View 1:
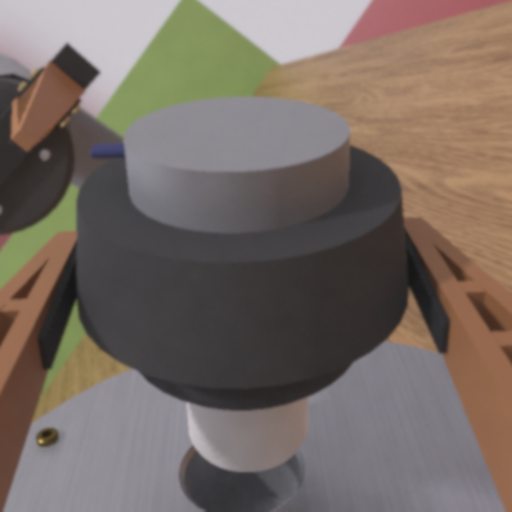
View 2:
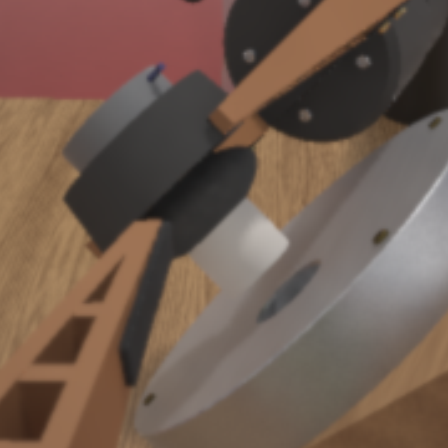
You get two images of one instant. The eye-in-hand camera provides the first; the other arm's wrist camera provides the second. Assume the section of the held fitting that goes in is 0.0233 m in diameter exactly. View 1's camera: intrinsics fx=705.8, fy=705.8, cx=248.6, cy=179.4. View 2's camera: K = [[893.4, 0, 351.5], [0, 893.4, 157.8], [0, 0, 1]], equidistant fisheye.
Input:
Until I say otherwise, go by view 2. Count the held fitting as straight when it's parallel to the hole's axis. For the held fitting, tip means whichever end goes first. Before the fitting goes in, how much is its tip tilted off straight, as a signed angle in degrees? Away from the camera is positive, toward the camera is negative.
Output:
-3°
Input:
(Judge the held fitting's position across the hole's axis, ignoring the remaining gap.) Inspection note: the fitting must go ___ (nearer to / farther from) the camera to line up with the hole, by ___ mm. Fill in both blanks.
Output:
Nearer to, 1.2 mm
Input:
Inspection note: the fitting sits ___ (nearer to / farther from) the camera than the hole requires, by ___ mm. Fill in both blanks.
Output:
Farther from, 1.2 mm
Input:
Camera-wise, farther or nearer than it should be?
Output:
Farther
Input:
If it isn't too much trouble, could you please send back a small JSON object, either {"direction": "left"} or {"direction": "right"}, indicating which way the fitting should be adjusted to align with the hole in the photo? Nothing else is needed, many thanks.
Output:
{"direction": "right"}
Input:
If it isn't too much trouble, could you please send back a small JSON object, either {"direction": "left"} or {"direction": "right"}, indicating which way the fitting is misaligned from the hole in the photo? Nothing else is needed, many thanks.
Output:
{"direction": "left"}
